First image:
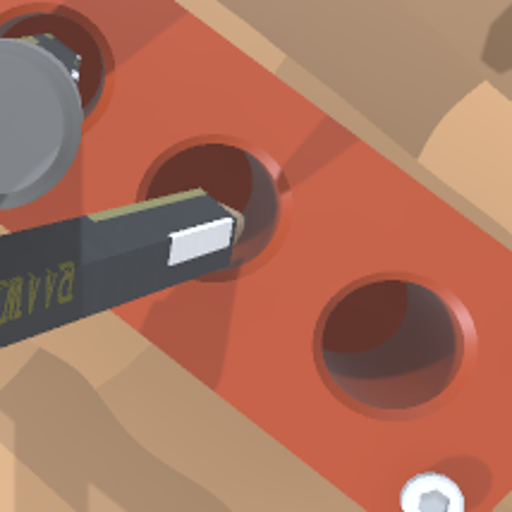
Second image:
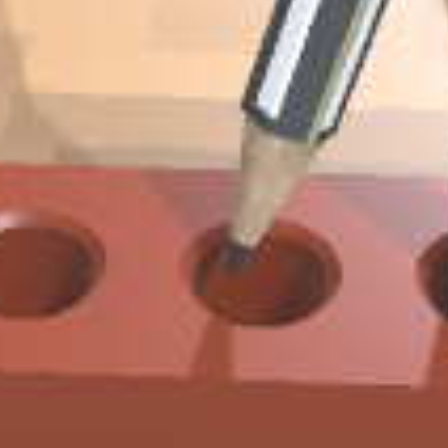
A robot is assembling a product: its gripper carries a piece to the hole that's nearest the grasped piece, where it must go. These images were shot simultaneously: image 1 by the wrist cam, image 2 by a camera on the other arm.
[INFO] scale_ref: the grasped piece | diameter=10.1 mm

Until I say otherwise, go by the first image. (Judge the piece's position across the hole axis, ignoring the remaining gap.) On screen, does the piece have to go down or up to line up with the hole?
Up
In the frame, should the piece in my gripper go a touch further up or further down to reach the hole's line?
up
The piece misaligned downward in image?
Yes
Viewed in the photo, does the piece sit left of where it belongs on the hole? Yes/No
No
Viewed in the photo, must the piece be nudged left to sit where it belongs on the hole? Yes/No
Yes
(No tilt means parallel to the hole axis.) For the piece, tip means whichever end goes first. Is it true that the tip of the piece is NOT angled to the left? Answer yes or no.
yes
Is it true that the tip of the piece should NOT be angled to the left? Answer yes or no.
no
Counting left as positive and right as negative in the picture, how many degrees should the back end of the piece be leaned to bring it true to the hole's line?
-21°
